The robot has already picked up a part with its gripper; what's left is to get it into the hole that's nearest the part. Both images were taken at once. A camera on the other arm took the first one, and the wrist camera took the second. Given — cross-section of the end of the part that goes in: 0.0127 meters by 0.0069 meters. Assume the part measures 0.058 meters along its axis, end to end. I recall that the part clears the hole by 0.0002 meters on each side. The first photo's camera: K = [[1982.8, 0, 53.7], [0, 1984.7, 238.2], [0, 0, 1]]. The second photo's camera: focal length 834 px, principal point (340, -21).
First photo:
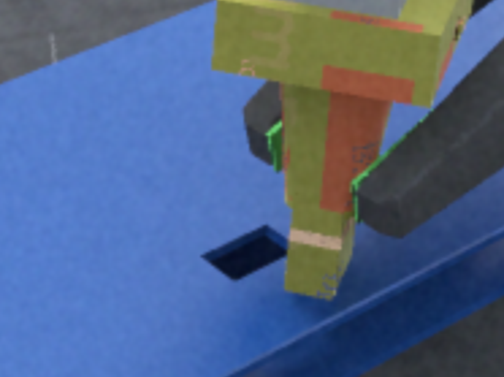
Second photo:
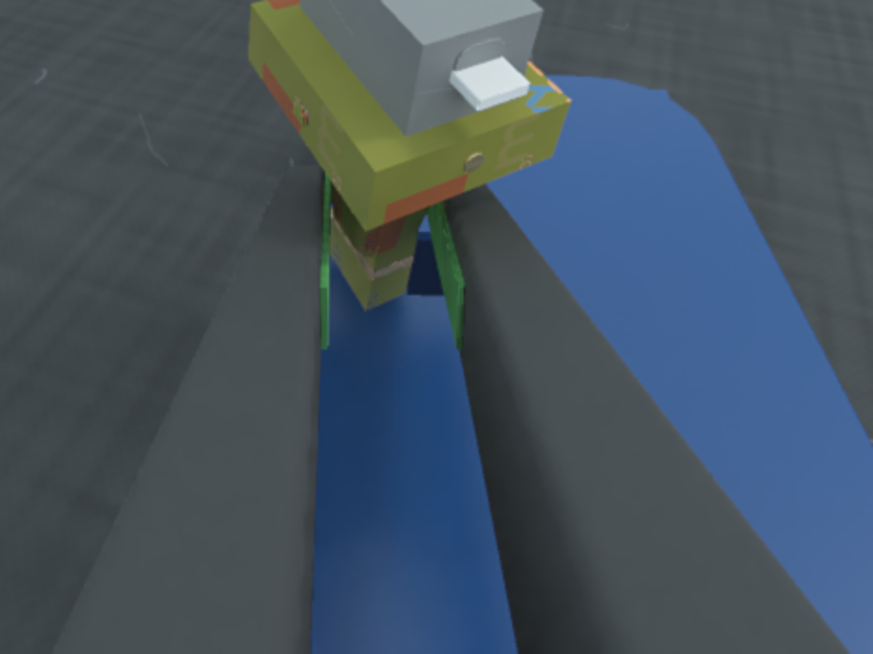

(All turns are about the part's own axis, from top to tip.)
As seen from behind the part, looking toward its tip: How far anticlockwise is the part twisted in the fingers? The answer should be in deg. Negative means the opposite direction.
29.1

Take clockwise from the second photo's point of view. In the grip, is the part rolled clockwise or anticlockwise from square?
Anticlockwise

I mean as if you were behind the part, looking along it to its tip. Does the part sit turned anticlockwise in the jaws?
Yes
